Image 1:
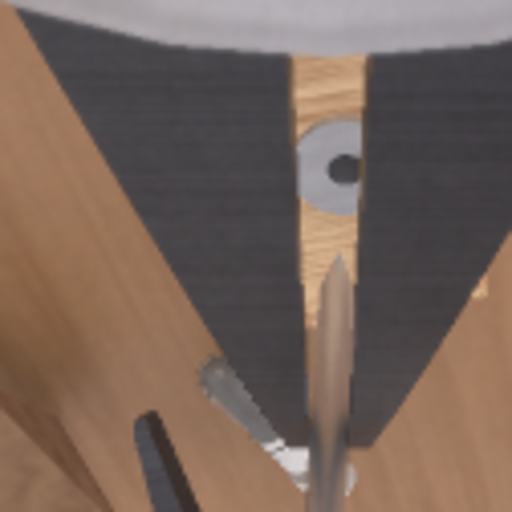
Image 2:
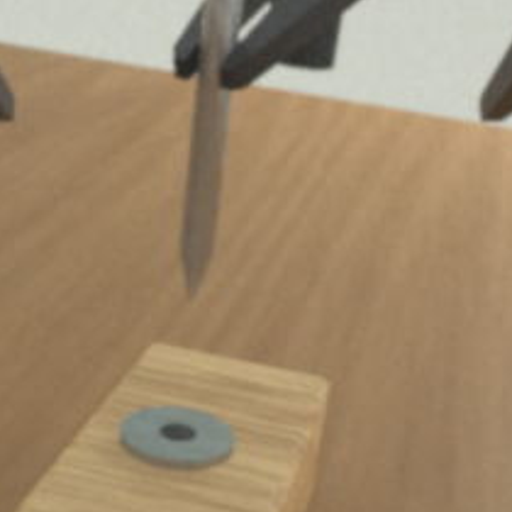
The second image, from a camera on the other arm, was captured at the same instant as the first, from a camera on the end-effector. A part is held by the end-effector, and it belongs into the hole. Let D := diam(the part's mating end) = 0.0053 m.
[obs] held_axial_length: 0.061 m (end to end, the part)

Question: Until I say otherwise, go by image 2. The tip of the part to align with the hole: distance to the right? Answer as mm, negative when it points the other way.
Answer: 0.5

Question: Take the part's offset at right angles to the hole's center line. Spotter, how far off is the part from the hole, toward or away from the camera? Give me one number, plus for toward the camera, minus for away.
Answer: -1.4 mm

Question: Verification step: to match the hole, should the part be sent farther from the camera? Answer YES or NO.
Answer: NO

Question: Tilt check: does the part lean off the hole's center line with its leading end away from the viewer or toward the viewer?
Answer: Toward

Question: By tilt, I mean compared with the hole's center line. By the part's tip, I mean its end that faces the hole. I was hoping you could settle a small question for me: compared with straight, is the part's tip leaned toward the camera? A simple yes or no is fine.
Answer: Yes

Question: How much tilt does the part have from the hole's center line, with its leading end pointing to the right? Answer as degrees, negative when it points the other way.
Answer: 1

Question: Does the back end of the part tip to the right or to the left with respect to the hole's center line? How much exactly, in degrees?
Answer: 1 deg left
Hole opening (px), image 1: [345, 170]
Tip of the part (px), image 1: [339, 255]
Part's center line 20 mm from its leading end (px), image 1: [333, 347]
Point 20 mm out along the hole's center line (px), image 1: [345, 255]
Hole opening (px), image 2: [177, 432]
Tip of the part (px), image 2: [191, 300]
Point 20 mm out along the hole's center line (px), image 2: [192, 312]
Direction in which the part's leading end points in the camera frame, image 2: [-0.12, 0.95, 0.29]
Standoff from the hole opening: 21.3 mm
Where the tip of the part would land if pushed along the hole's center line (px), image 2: [175, 427]
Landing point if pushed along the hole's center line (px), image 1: [339, 164]

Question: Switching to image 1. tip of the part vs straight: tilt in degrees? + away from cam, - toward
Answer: +2°

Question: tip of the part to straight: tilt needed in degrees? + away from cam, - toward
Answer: -2°
